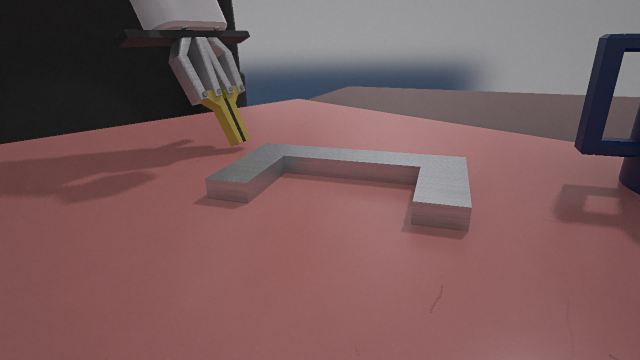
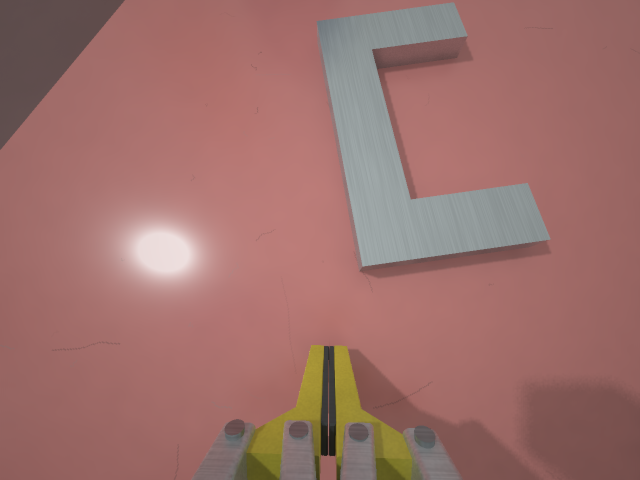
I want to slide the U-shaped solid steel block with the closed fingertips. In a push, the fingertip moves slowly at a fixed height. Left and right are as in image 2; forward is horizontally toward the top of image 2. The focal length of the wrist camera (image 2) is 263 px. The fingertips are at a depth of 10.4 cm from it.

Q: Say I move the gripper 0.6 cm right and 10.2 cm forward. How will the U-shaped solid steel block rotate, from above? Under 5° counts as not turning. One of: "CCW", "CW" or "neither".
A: neither

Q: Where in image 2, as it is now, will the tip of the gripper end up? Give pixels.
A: (338, 136)
